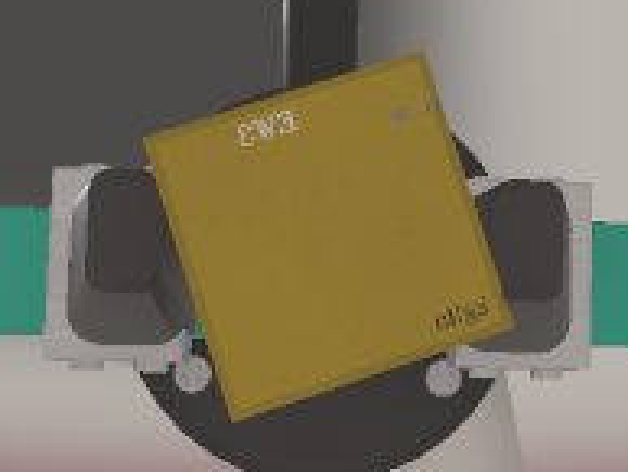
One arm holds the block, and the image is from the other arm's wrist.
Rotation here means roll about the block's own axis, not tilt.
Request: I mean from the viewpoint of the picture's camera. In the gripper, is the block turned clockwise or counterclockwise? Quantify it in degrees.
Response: counterclockwise, 20°

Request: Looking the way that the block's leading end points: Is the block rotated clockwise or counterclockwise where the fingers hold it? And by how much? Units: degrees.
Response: clockwise, 20°
